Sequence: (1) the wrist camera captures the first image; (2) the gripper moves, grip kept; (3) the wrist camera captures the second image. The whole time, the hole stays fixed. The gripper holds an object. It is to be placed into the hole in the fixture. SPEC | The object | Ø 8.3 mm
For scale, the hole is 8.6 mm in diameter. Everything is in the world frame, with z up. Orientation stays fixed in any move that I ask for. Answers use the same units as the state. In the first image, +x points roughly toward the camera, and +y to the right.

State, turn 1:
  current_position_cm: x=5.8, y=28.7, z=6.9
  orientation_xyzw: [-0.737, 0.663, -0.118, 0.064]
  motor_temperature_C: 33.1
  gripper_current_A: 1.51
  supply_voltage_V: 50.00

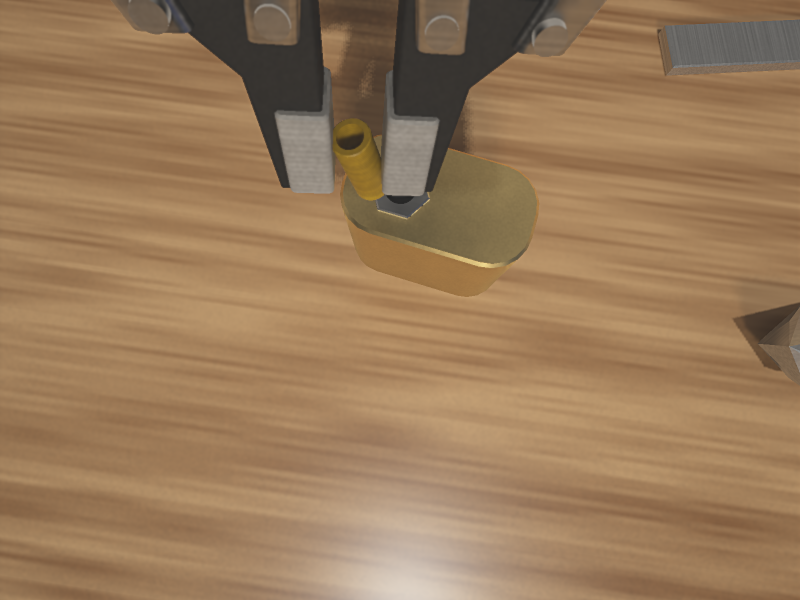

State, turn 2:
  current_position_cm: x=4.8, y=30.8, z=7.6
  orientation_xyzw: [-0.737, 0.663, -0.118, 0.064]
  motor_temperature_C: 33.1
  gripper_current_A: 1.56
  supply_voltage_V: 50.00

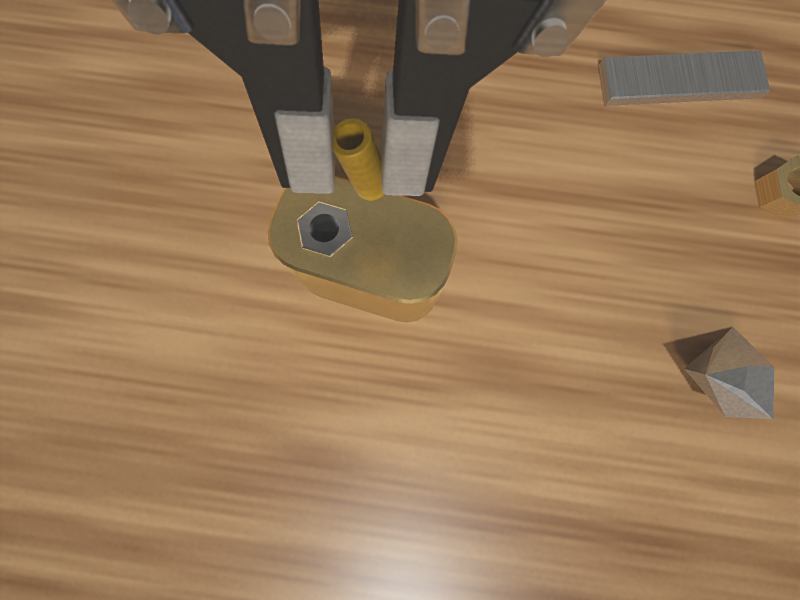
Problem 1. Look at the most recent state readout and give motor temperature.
33.1 C

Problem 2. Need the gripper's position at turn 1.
x=5.8, y=28.7, z=6.9
